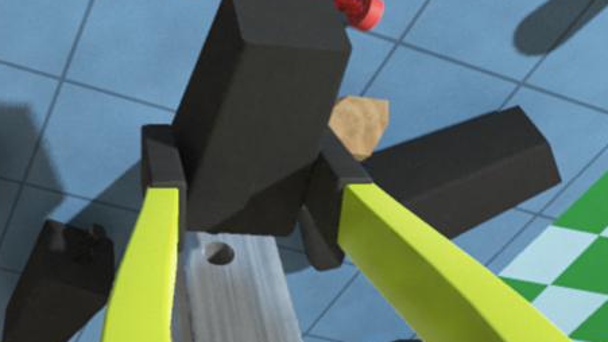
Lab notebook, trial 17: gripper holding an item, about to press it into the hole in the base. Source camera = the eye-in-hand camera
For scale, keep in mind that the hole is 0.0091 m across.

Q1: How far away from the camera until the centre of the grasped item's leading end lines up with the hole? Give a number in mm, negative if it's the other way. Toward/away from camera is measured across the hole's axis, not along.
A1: -1.9
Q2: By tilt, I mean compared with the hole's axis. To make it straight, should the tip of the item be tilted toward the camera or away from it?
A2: The tip should be tilted 6° toward the camera.
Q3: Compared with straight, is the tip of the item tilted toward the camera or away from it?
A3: The tip is tilted 6° away from the camera.
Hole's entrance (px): (218, 253)
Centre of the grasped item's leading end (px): (211, 224)
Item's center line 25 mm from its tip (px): (233, 164)
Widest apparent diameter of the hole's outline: 32 px
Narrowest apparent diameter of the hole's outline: 24 px
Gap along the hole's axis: 9.3 mm
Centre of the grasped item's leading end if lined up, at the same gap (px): (221, 230)
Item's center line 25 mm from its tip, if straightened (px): (219, 155)
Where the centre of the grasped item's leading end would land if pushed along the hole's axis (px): (209, 246)
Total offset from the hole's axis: 3.4 mm
